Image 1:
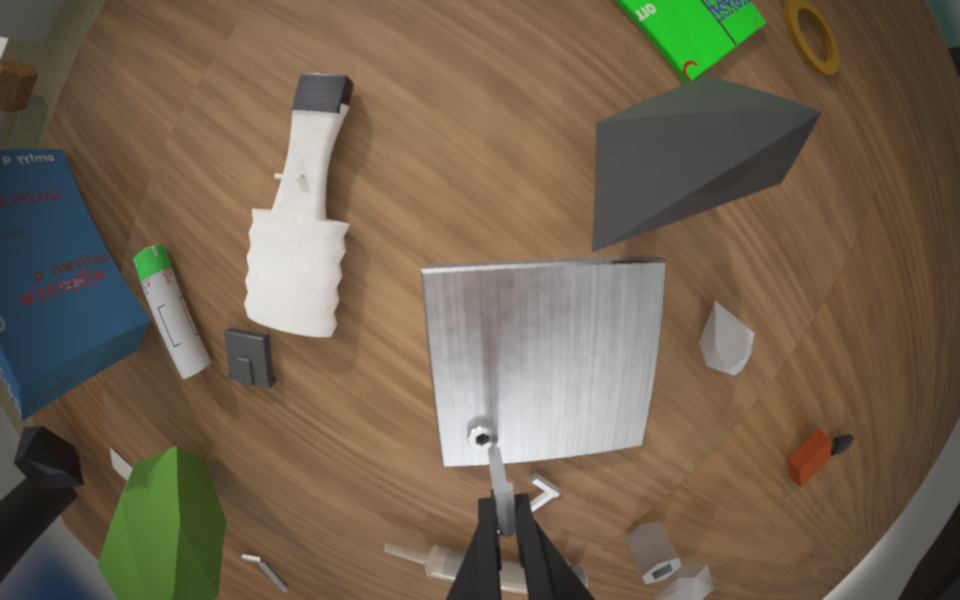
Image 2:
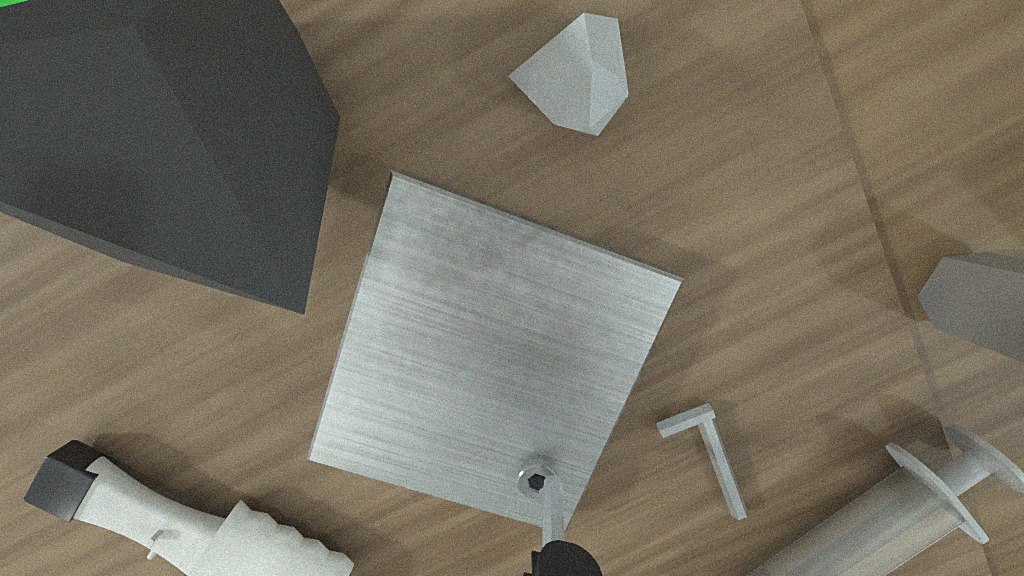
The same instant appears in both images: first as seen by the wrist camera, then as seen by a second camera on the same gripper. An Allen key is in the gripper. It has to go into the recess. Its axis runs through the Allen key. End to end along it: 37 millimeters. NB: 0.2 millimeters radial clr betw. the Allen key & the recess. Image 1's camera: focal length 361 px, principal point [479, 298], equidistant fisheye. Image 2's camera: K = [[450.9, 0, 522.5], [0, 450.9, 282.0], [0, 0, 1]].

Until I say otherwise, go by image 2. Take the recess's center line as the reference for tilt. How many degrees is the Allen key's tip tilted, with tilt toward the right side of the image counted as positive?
5°
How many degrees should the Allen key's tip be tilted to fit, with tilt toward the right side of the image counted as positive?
-5°
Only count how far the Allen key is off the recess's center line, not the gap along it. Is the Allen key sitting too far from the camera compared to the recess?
No
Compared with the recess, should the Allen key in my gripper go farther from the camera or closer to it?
It should go farther from the camera.
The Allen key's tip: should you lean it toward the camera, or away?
toward
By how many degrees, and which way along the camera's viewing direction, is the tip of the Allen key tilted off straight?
4° away from the camera
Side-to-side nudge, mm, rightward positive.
-3.8 mm
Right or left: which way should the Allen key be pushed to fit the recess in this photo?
It should be pushed to the left.
